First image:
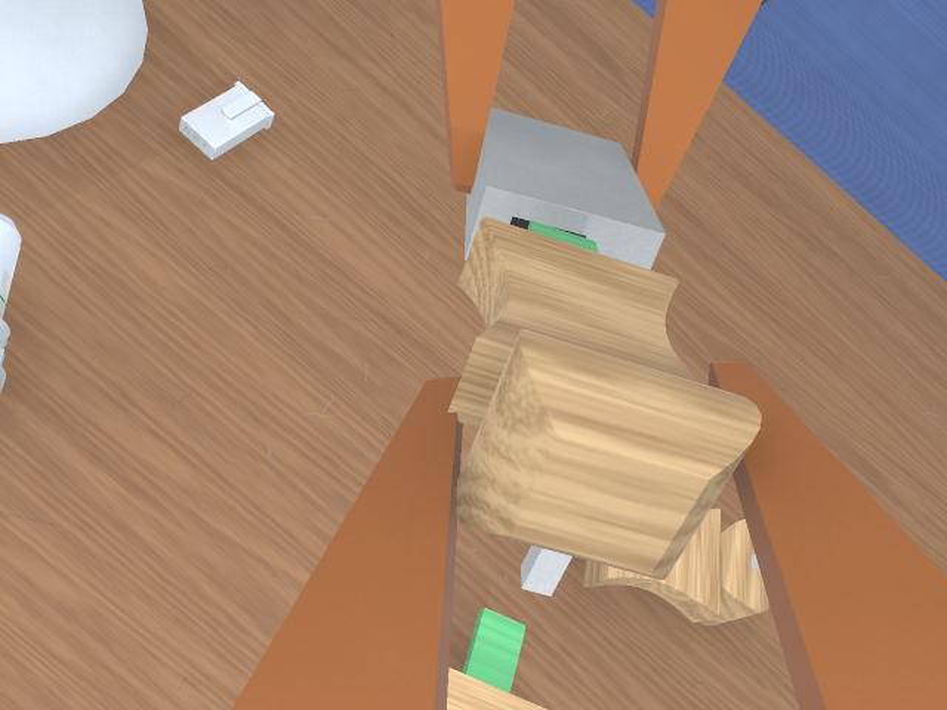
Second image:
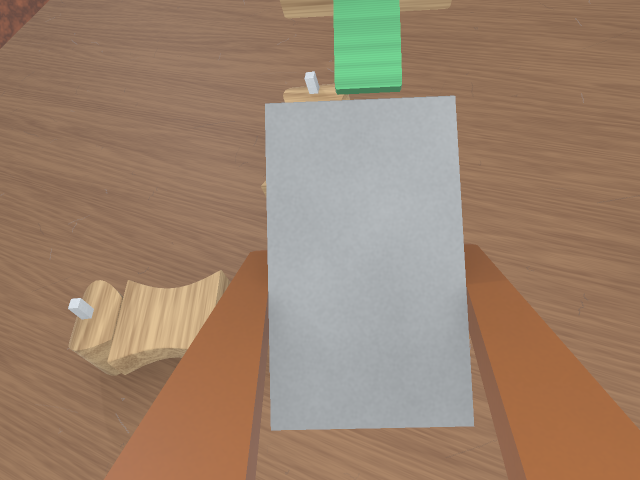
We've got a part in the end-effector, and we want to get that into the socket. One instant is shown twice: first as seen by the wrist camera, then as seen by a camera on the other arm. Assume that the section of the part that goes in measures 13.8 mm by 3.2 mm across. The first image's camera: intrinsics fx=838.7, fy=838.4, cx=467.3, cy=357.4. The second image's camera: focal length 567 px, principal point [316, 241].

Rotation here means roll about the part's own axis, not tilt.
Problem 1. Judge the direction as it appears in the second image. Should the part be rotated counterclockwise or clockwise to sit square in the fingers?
clockwise
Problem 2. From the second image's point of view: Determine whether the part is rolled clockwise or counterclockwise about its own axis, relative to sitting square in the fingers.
counterclockwise
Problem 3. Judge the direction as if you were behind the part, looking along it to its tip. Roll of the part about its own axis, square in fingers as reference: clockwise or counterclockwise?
clockwise
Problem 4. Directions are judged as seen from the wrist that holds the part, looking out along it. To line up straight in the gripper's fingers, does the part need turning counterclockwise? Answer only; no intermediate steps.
yes
